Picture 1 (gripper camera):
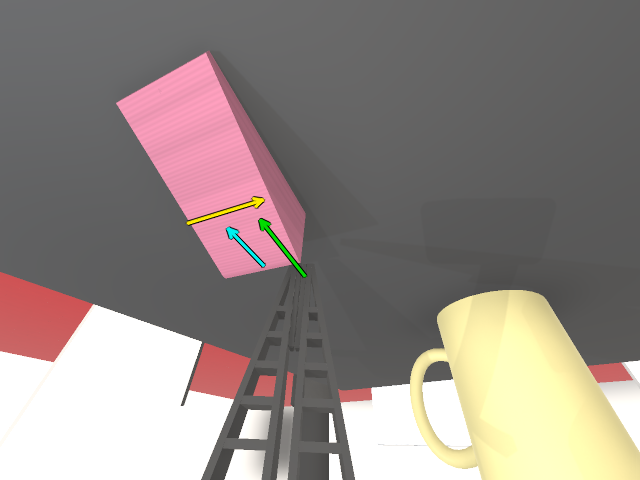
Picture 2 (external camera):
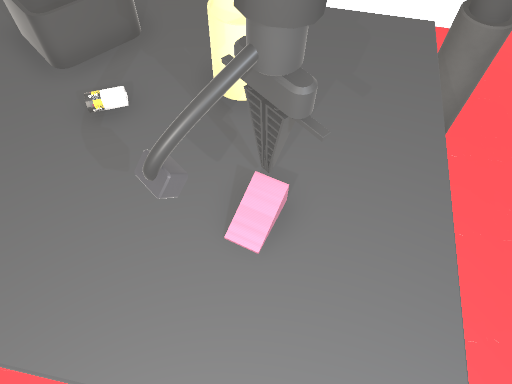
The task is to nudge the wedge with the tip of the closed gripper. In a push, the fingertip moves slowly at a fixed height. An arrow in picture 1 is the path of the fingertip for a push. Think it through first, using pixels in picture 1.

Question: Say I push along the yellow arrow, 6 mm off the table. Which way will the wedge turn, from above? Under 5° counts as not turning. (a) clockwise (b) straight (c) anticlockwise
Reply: Center of mass: (237, 199)
Path: (188, 223) to (262, 200)
Looking along the push, its line passes 7 mm right of the center of mass.
Pushing on the right turns it counterclockwise.
Answer: c
